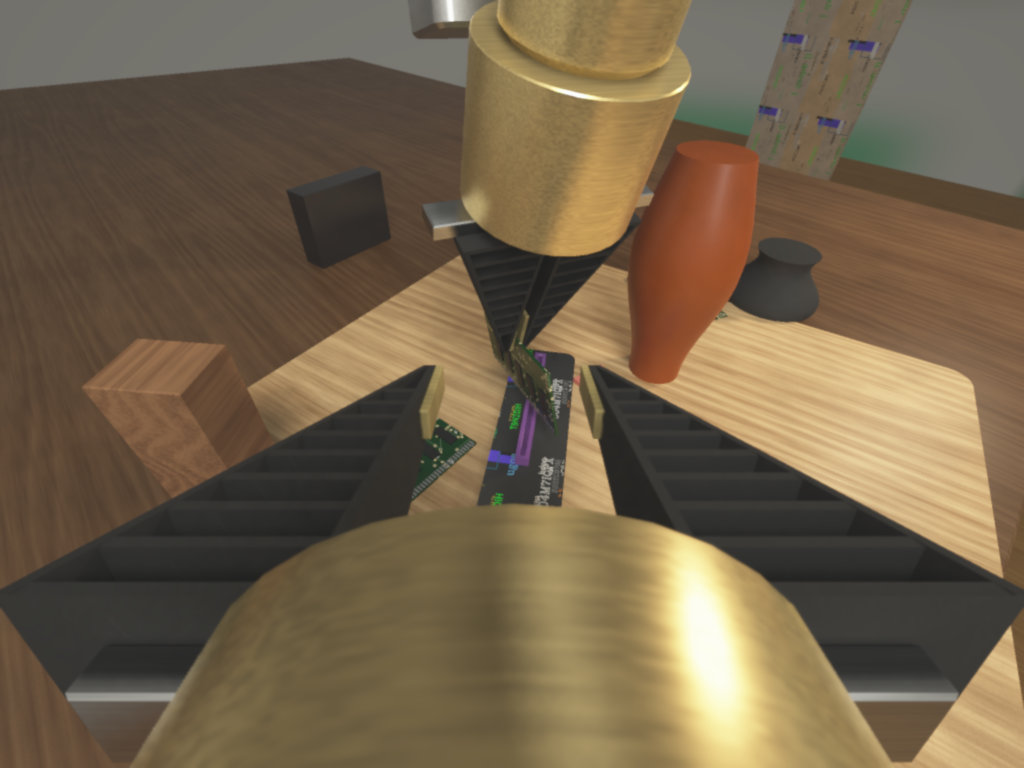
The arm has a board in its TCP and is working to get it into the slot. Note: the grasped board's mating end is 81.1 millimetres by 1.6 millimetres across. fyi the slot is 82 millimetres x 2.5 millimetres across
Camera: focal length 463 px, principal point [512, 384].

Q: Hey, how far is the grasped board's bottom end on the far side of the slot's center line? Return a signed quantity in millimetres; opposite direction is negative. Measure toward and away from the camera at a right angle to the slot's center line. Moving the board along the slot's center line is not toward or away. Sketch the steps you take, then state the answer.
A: Leading end at [522, 391], slot at [532, 399]
Gap along the axis ≈ 4.6 mm
Pushed straight in, it lands at [522, 397]
Its miss has a component of 1.2 px further from the camera
Scale that way ≈ 1.21 px/mm
Offset = 1.2 / 1.21 = 1.0 mm
Final answer: 1.0
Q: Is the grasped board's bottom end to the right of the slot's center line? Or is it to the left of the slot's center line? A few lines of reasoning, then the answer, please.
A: Leading end at [522, 391], slot at [532, 399]
Gap along the axis ≈ 4.6 mm
Pushed straight in, it lands at [522, 397]
Its miss has a component of 10.2 px to the left
Scale that way ≈ 1.74 px/mm
Offset = 10.2 / 1.74 = 5.9 mm
Final answer: Left
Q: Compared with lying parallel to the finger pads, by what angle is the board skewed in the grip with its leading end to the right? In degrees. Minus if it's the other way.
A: 9
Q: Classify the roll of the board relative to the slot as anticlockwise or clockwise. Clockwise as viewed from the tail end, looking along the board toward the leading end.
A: Anticlockwise
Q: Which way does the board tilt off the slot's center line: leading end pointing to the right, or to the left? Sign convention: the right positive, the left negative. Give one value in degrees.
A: 10
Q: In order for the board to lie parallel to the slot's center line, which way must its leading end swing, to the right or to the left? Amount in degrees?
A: 10° left
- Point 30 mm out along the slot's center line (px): [535, 358]
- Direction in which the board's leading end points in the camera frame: [0.16, 0.76, 0.64]
